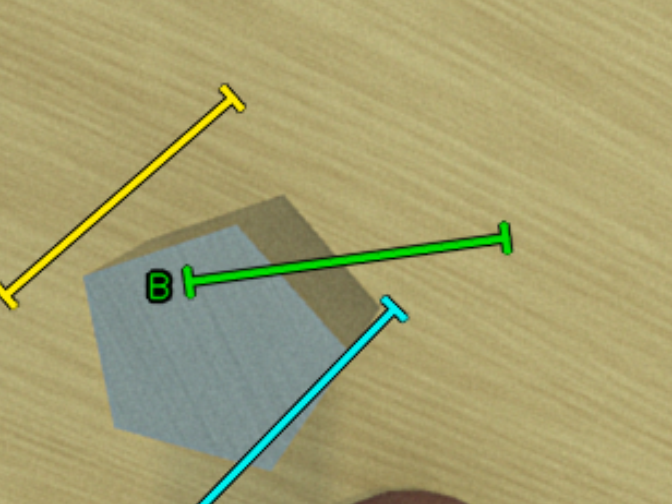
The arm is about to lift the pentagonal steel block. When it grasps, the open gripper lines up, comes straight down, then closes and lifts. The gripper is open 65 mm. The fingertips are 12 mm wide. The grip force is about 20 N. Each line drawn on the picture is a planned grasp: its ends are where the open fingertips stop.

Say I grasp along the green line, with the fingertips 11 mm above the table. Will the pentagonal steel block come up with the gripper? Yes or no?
No
